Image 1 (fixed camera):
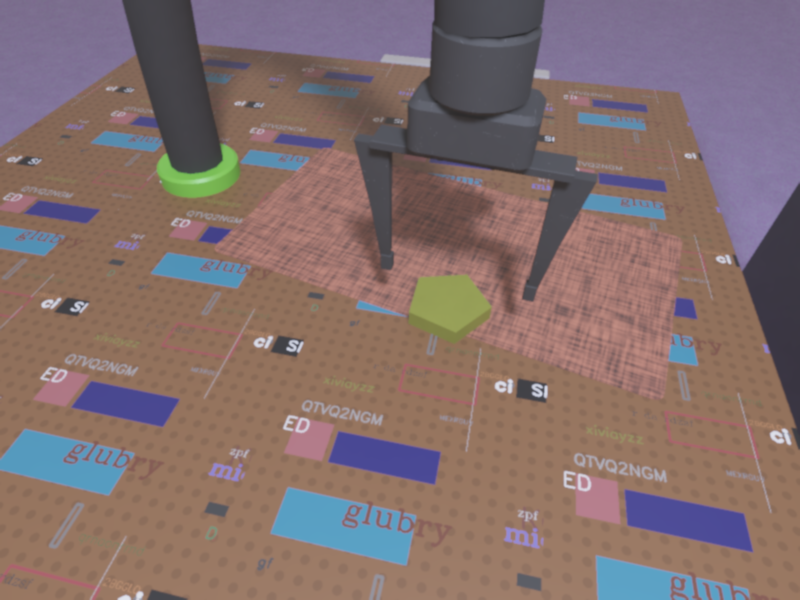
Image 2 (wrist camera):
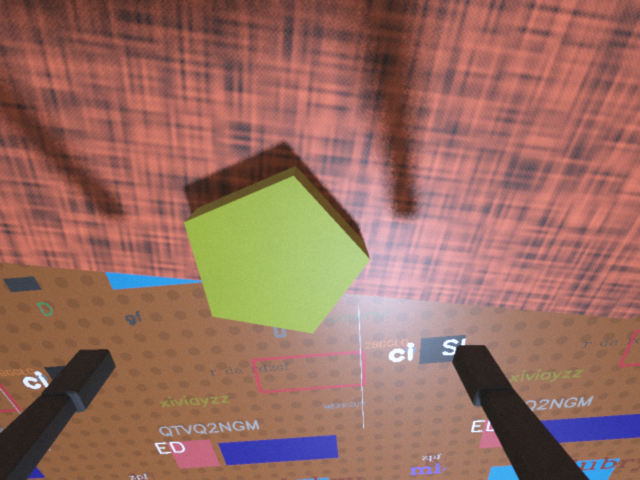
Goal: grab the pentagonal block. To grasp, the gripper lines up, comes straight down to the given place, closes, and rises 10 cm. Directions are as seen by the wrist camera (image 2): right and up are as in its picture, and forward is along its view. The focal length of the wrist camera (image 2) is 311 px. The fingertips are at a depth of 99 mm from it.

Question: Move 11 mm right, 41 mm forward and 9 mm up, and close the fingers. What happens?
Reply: It's held firmly, and lifts cleanly.

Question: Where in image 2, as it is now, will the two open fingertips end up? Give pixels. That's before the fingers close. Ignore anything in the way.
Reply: (198, 302) and (439, 300)

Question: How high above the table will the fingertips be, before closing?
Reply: 9 mm

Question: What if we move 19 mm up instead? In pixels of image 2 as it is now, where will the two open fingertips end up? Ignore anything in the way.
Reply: (113, 297) and (453, 294)

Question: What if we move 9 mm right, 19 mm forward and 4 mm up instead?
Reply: (169, 327) and (454, 324)
